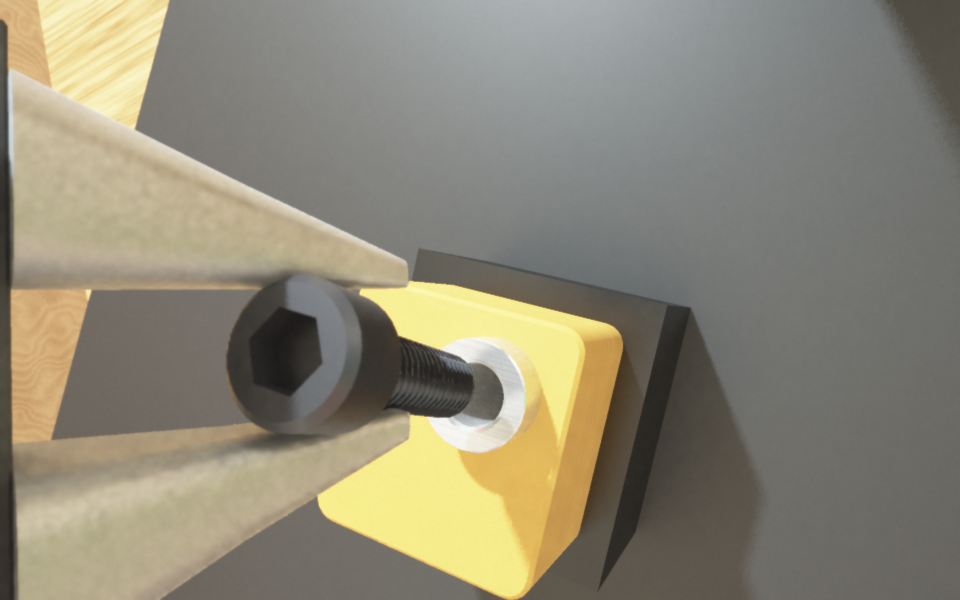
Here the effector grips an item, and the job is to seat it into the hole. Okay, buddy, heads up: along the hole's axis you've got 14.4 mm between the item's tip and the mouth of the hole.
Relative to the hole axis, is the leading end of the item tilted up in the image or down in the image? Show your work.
Leading end at (446, 385)
50 mm back along its center line: (336, 361)
If it were straight, that would be at (316, 413)
The difference has a component of 45.3 px up in the image
At about 5.78 px/mm, that's 45.3 / 5.78 = 7.8 mm
Its rear end leans asin(7.8 / 50) = 9° that way, so its leading end points down in the image
Answer: down

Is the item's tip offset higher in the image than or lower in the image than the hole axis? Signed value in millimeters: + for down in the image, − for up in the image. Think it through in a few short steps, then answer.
Leading end at (446, 385), hole at (471, 395)
Gap along the axis ≈ 14.4 mm
Pushed straight in, it lands at (471, 380)
Its miss has a component of 14.9 px up in the image
Scale that way ≈ 3.84 px/mm
Offset = 14.9 / 3.84 = 3.9 mm
Answer: -3.9
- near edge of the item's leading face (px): (474, 379)
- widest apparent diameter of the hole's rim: 66 px
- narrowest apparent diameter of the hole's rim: 59 px
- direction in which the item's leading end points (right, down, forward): [0.34, 0.20, 0.92]
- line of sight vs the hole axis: 26 degrees
